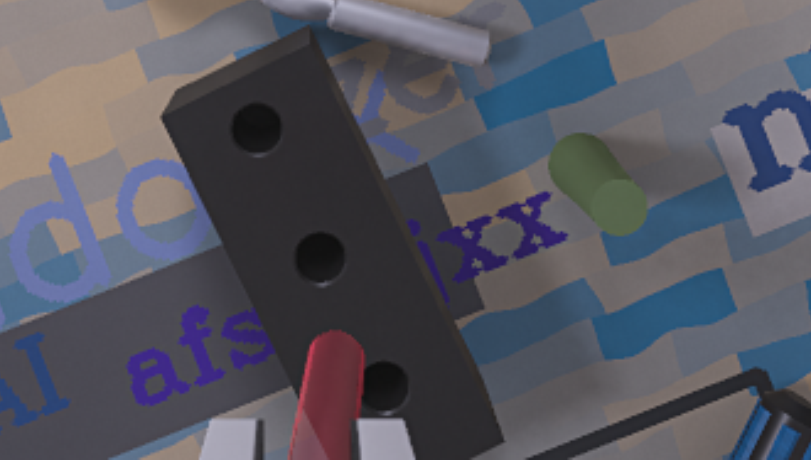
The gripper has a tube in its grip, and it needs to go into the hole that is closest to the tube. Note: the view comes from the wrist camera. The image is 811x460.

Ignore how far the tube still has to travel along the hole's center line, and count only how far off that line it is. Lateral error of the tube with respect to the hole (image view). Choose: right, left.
Right

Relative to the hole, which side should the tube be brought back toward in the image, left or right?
Left

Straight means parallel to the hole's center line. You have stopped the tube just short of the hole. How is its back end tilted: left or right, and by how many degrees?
Left, 6°

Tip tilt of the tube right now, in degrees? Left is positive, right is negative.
-6°

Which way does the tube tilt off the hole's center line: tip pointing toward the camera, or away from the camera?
Toward
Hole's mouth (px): (320, 259)
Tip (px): (336, 355)
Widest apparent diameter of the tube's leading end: 52 px
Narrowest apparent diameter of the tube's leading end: 48 px
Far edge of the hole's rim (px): (321, 283)
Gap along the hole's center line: 4.28 cm
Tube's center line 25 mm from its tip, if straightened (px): (341, 437)
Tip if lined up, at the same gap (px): (323, 354)
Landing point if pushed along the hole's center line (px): (331, 259)
